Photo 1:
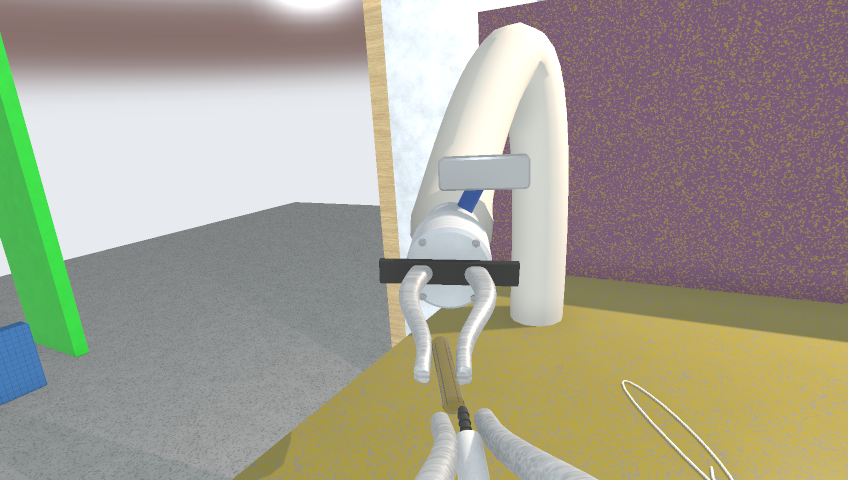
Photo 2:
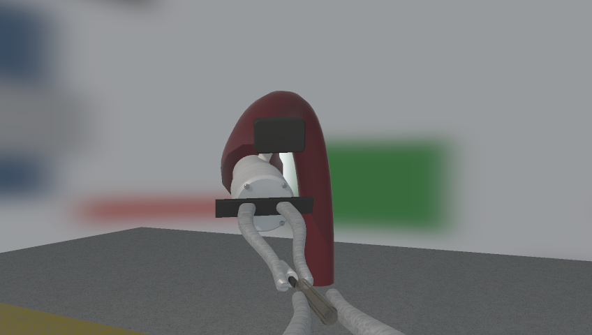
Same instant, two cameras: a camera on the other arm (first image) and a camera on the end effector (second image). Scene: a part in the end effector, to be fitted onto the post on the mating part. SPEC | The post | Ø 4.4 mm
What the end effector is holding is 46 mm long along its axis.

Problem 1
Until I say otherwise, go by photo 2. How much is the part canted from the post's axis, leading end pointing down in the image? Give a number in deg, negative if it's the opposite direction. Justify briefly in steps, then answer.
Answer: Leading end at [302, 285]
30 mm back along its center line: [317, 303]
If it were straight, that would be at [315, 300]
The difference has a component of 3.4 px down in the image
At about 2.14 px/mm, that's 3.4 / 2.14 = 1.6 mm
Its back end leans asin(1.6 / 30) = 3° that way, so its leading end points up in the image
So: -3
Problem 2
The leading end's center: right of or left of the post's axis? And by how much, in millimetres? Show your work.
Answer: Leading end at [302, 285], post at [296, 285]
Gap along the axis ≈ 2.3 mm
Pushed straight on, it lands at [301, 284]
Its miss has a component of 5.2 px right
Scale that way ≈ 1.7 px/mm
Offset = 5.2 / 1.7 = 3.1 mm
So: 3.1 mm right
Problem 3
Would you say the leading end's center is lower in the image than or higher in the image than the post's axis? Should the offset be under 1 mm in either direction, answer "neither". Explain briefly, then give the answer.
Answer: Leading end at [302, 285], post at [296, 285]
Gap along the axis ≈ 2.3 mm
Pushed straight on, it lands at [301, 284]
Its miss has a component of 0.3 px up in the image
Scale that way ≈ 1.78 px/mm
Offset = 0.3 / 1.78 = 0.2 mm
So: neither
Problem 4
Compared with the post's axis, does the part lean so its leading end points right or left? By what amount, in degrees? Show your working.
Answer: Leading end at [302, 285]
30 mm back along its center line: [317, 303]
If it were straight, that would be at [315, 300]
The difference has a component of 2.8 px right
At about 2.01 px/mm, that's 2.8 / 2.01 = 1.4 mm
Its back end leans asin(1.4 / 30) = 3° that way, so its leading end points left
So: 3° left
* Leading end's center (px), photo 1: [453, 405]
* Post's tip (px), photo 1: [462, 409]
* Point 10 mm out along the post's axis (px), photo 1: [459, 392]
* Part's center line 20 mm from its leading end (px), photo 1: [446, 375]
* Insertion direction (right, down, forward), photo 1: [0.03, 0.36, -0.93]
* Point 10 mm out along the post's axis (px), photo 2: [299, 289]
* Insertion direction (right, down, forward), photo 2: [-0.19, 0.10, 0.98]
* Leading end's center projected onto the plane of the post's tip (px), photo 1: [454, 409]
